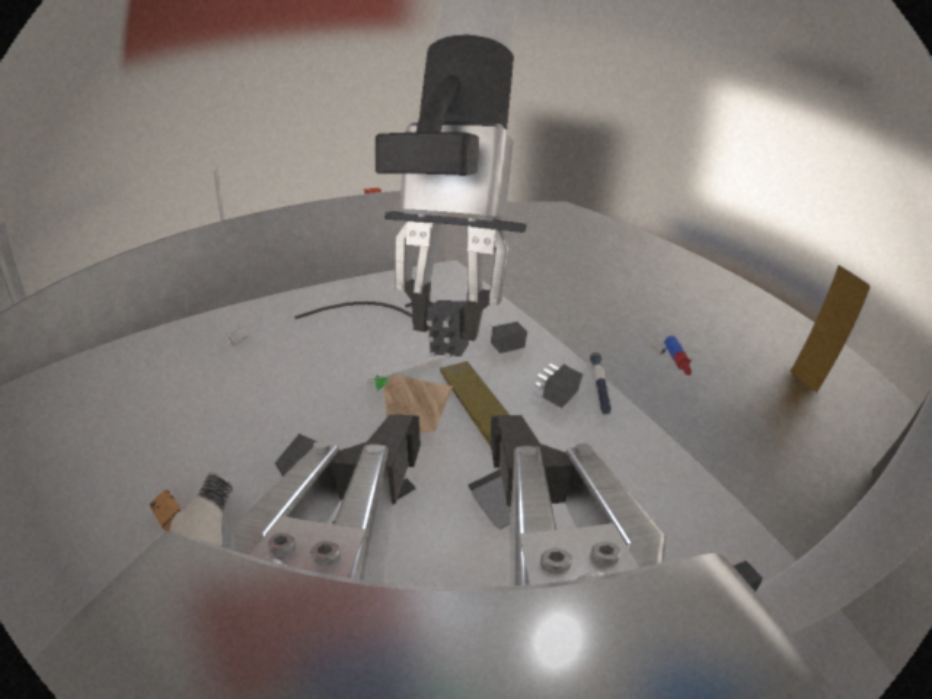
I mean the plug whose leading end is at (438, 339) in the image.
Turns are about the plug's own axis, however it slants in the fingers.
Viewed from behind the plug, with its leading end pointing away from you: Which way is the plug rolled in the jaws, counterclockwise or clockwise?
clockwise
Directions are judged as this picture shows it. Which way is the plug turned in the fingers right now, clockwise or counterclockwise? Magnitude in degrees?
7° counterclockwise
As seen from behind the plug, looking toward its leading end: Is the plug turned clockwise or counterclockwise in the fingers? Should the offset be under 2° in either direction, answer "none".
clockwise
